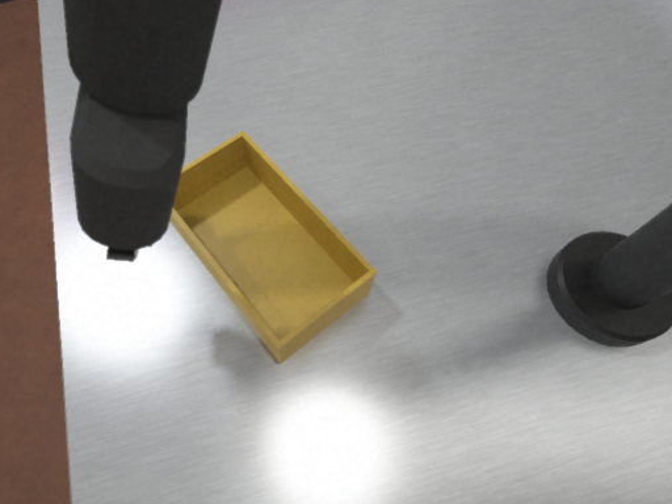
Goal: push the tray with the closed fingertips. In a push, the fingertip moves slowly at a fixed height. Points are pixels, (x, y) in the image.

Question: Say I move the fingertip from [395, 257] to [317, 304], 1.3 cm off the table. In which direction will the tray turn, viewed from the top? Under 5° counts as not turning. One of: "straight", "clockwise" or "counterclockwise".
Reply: clockwise
